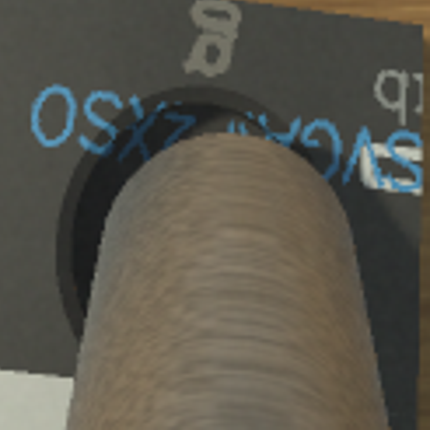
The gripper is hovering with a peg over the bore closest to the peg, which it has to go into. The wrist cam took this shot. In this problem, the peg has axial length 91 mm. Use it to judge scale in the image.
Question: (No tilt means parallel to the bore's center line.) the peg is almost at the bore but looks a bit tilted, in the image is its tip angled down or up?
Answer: its tip is angled up.
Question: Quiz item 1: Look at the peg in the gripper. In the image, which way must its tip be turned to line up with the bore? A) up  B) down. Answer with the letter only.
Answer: B
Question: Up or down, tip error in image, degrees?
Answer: Up 29.8°
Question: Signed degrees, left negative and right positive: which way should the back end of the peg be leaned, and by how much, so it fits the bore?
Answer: +6.2°
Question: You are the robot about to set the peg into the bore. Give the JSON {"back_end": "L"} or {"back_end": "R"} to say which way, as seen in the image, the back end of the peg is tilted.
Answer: {"back_end": "L"}
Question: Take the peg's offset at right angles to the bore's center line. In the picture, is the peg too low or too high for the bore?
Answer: It's too low in the picture.
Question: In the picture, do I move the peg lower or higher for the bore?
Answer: Move it higher in the picture.
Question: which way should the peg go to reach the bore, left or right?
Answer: left
